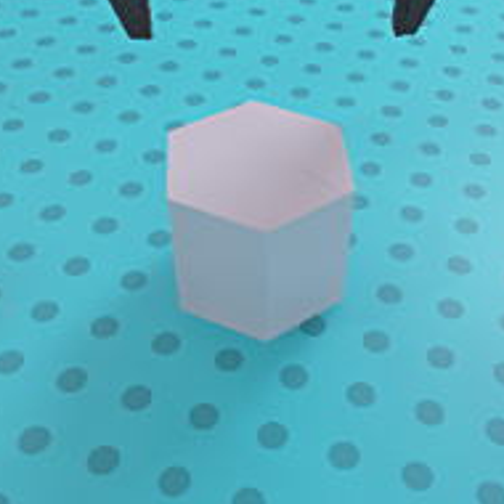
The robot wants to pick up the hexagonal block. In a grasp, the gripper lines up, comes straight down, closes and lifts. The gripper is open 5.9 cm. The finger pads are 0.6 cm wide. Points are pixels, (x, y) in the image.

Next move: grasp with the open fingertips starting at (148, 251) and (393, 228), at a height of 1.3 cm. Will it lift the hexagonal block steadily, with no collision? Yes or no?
Yes
